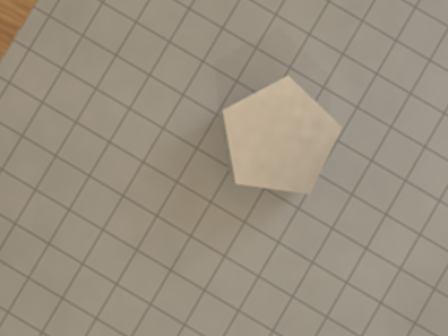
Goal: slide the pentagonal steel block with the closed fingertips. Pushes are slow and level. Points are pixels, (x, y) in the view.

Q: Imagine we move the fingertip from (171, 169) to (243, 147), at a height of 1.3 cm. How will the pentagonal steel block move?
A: It slides along with almost no turn.
